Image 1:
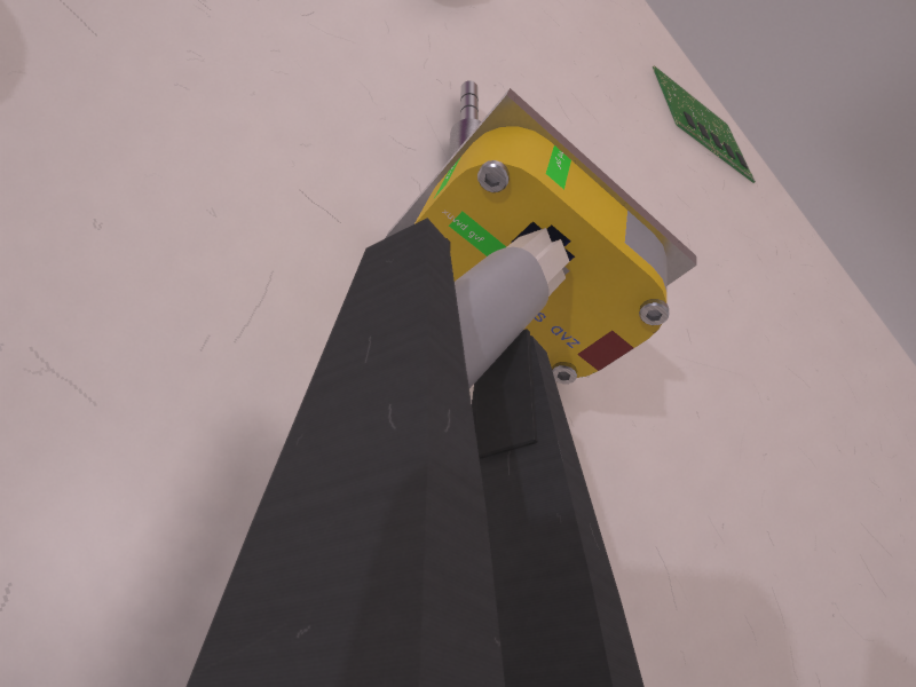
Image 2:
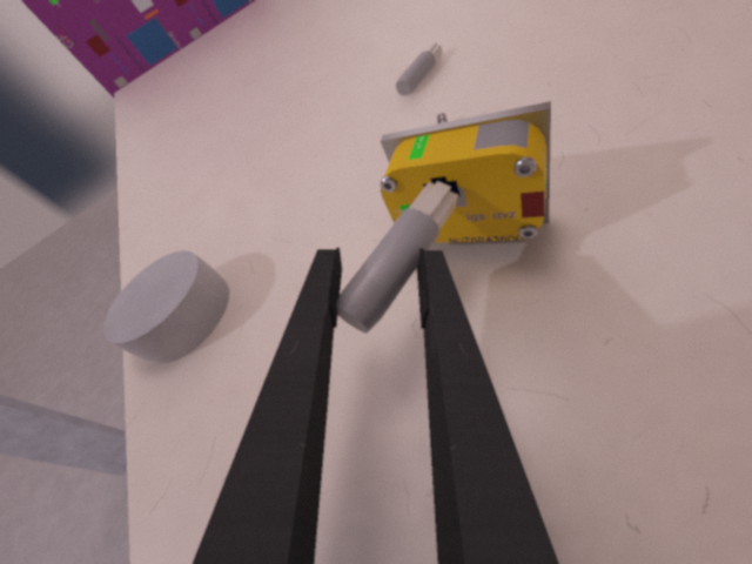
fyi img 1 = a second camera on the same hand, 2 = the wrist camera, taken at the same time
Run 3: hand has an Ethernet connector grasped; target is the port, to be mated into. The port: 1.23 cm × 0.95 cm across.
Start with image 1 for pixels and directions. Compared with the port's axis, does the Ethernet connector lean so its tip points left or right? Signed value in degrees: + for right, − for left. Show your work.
Tip at (542,257)
30 mm back along its center line: (483,311)
If it were straight, that would be at (519,348)
The difference has a component of 43.8 px left
At about 5.56 px/mm, that's 43.8 / 5.56 = 7.9 mm
Its back end leans asin(7.9 / 30) = 15° that way, so its tip points right
Answer: 15
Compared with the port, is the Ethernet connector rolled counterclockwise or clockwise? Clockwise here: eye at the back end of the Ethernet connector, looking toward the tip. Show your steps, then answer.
Across its tip, its midline runs from (532,232) to (552,281)
Matched to the port, that would run from (525,236) to (560,277)
So it's rolled about 21° clockwise
Answer: clockwise
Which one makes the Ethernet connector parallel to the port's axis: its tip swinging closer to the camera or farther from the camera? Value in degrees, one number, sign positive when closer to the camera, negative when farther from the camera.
10
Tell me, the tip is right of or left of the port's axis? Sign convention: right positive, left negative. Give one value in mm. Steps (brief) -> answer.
Tip at (542,257), port at (542,249)
Gap along the axis ≈ 2.1 mm
Pushed straight in, it lands at (544,251)
Its miss has a component of 1.9 px right
Scale that way ≈ 4.62 px/mm
Offset = 1.9 / 4.62 = 0.4 mm
Answer: 0.4
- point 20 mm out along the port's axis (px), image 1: (528,305)
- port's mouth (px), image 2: (441,190)
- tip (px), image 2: (442,194)
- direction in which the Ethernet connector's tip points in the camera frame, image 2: [0.55, -0.76, 0.35]
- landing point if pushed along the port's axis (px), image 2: (443,190)
